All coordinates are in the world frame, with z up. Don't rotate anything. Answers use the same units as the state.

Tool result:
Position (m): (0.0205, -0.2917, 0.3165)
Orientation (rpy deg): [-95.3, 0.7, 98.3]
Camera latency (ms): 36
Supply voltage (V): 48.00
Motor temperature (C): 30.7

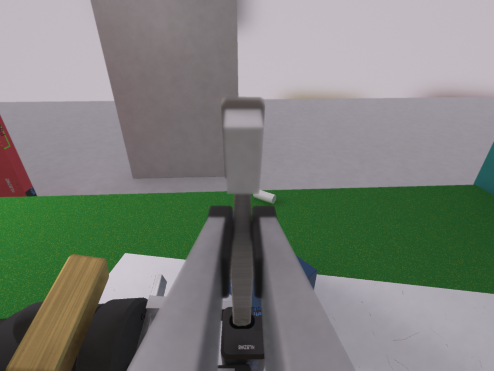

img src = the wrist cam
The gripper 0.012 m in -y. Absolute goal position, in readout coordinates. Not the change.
(0.0205, -0.3037, 0.3165)
